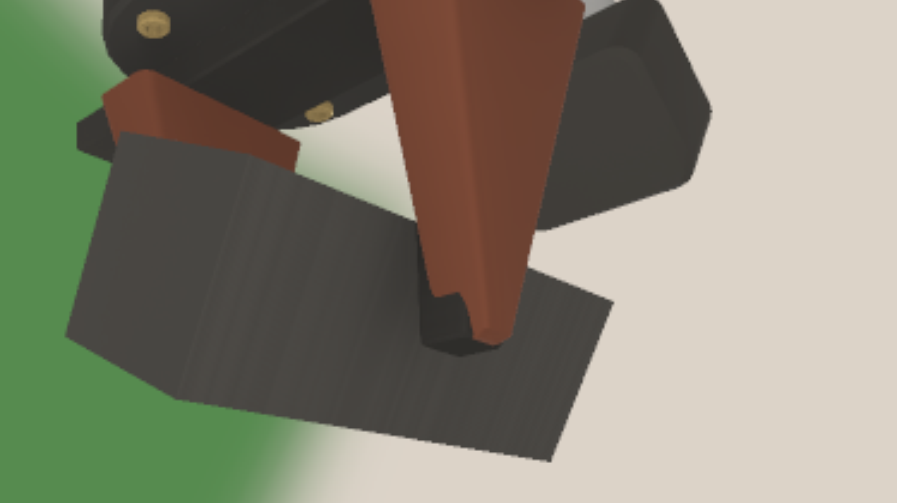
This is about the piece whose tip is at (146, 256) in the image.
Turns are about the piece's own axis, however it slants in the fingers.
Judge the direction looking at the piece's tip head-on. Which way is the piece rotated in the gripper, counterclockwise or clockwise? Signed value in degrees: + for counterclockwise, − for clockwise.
-27
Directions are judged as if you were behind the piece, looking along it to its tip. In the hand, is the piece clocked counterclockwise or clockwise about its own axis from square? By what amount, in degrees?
Counterclockwise, 27°
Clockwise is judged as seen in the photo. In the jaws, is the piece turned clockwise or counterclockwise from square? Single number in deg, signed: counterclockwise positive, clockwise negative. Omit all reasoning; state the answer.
-27
